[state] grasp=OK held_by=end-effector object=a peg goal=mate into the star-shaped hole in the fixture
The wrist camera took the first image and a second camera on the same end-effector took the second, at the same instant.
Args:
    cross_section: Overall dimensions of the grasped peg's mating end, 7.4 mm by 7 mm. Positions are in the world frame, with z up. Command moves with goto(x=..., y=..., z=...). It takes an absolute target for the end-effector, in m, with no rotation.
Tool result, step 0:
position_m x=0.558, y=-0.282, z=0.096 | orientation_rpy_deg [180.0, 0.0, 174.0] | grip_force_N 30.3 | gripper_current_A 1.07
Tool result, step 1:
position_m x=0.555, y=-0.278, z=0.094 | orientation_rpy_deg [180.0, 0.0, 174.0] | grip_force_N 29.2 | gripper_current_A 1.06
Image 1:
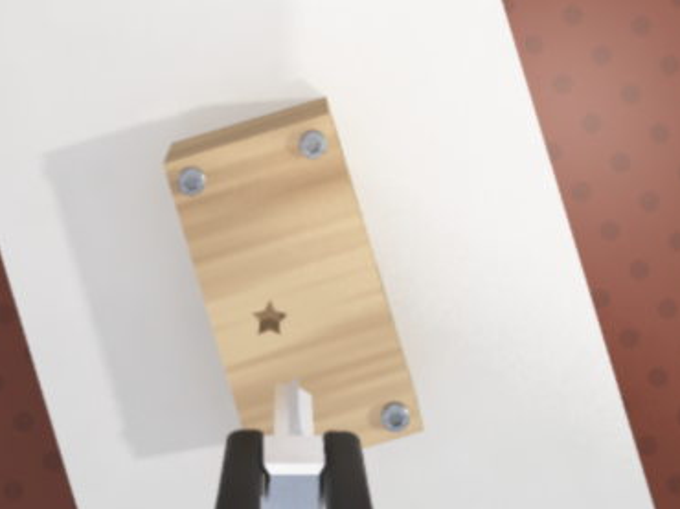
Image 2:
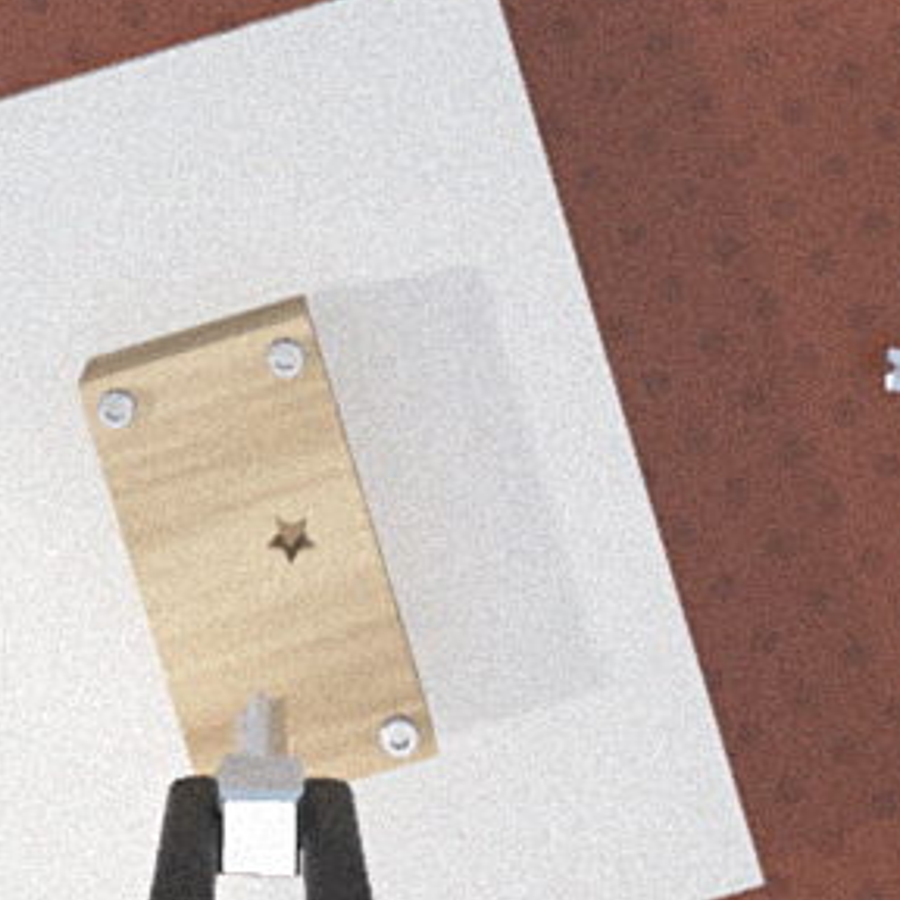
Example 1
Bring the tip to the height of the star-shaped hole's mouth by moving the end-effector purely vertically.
goto(x=0.555, y=-0.278, z=0.052)
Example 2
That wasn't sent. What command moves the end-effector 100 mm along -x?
goto(x=0.455, y=-0.278, z=0.094)
